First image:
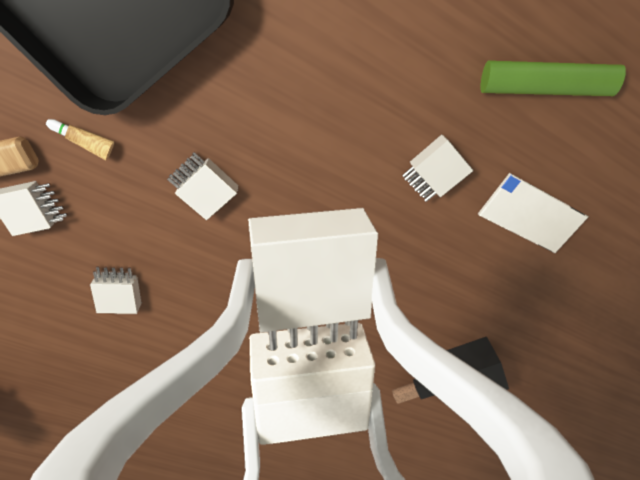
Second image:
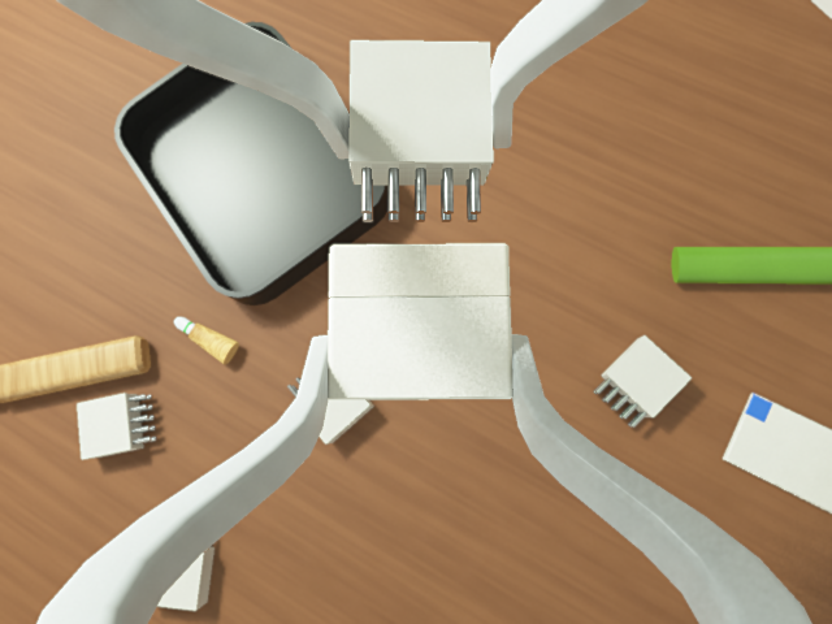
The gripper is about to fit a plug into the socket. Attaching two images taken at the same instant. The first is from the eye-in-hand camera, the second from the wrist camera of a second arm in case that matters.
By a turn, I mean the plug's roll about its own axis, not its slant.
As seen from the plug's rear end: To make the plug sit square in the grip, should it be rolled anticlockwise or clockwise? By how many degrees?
Clockwise, 10°
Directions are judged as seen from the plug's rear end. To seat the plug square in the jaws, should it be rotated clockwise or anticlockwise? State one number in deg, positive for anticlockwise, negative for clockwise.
-10
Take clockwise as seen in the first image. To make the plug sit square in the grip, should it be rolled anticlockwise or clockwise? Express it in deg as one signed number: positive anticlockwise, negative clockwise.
-10
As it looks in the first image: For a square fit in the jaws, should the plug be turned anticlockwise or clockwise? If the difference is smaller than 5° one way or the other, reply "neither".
Clockwise
